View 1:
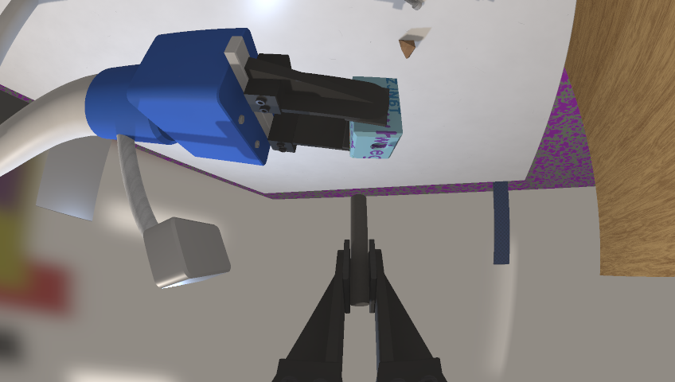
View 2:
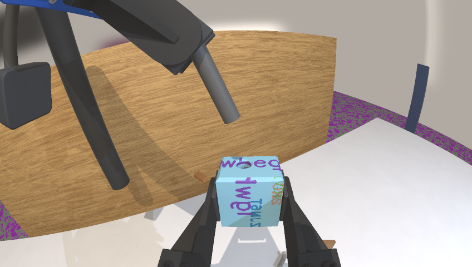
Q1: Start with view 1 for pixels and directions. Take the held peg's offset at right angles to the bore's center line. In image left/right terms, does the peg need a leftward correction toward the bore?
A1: No
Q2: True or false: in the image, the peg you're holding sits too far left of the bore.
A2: True
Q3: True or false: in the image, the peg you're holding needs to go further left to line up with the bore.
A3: False
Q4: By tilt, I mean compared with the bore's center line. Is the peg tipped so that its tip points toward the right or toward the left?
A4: Its tip points toward the left.
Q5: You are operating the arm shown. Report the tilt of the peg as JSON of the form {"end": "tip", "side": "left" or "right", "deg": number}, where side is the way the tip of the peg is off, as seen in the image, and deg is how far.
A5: {"end": "tip", "side": "left", "deg": 2}
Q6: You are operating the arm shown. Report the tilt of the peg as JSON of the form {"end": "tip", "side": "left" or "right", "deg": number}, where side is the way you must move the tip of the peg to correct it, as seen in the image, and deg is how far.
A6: {"end": "tip", "side": "right", "deg": 2}
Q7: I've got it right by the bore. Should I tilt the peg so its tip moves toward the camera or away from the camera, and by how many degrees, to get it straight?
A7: Tip toward the camera, 23°
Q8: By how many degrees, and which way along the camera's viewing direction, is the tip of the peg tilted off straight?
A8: 23° away from the camera
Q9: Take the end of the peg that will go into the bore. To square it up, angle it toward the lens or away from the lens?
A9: Toward the lens
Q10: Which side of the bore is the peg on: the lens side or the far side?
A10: the lens side
